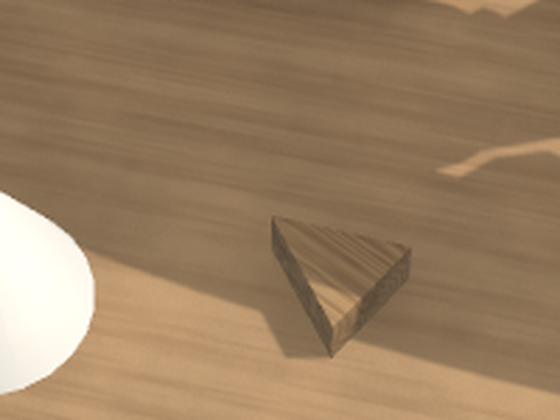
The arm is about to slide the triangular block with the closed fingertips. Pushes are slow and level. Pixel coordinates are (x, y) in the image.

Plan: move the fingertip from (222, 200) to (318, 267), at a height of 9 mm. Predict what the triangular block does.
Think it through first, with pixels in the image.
In the image, it goes mostly right.
The center of mass is at (337, 278).
The push's line passes through the center of mass.
Pushing right, through the center of mass, slides it with almost no turn.
Answer: It slides along with almost no turn.
